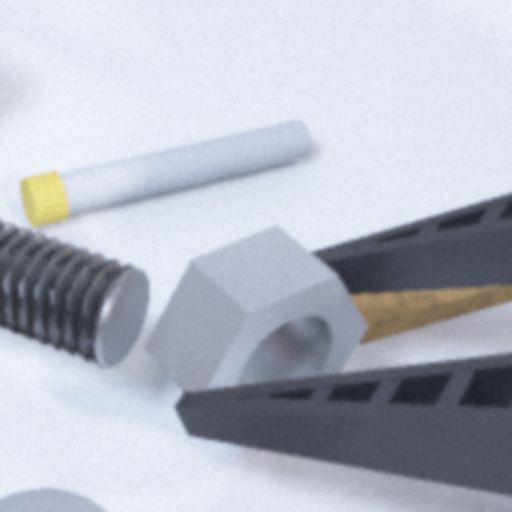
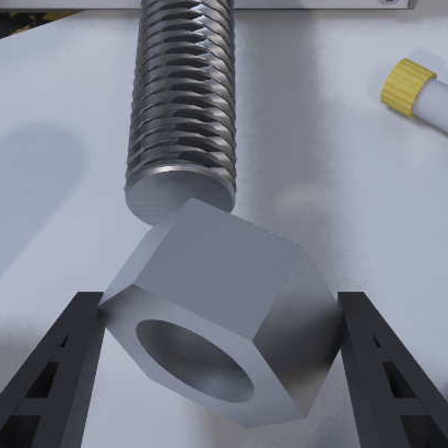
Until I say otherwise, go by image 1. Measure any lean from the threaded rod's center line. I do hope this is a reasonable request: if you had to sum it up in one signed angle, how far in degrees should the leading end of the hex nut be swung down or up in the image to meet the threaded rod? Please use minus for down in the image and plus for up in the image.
-19°
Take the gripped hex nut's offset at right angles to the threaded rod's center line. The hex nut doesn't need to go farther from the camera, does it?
No, it doesn't.
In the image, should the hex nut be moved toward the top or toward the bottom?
Bottom
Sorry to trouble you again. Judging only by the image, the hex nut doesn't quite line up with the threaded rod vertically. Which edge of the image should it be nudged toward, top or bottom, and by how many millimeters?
Bottom, 7.9 mm
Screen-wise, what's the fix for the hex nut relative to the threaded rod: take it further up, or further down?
Take it further down on the screen.
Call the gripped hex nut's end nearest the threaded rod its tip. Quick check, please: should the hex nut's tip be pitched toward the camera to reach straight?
Yes
